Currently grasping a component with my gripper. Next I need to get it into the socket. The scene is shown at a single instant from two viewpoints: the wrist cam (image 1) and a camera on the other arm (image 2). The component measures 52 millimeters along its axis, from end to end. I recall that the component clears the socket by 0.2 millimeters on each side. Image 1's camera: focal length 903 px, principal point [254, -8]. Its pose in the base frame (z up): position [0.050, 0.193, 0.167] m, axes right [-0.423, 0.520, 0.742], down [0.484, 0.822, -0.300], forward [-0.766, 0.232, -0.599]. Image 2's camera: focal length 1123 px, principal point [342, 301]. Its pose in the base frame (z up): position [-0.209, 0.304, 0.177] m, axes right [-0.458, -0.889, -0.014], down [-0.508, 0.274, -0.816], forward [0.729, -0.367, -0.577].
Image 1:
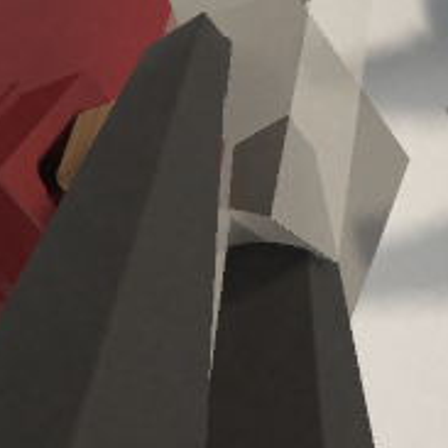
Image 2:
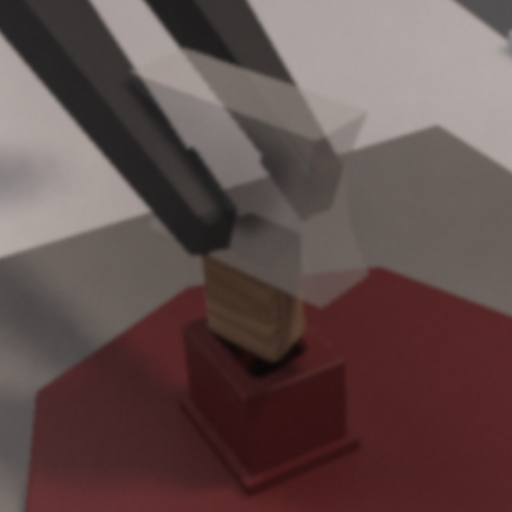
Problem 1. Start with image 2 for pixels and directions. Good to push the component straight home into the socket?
No. Roll the component 19 degrees clockwise, as seen from its tail end. Then push it straight in.
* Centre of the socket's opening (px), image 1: [82, 165]
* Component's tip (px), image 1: [92, 162]
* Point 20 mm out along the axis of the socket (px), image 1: [161, 142]
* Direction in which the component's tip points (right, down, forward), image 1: [-0.74, 0.30, 0.60]
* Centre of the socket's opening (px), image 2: [261, 341]
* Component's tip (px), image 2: [261, 331]
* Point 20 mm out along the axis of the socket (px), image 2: [255, 256]
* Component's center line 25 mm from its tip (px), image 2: [253, 223]
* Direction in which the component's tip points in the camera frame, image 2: [0.01, 0.82, 0.58]
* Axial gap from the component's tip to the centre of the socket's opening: 0.25 cm
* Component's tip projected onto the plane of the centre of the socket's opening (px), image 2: [261, 341]
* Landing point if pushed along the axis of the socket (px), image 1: [83, 164]

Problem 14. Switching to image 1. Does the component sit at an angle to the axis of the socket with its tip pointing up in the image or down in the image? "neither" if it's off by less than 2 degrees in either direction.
neither
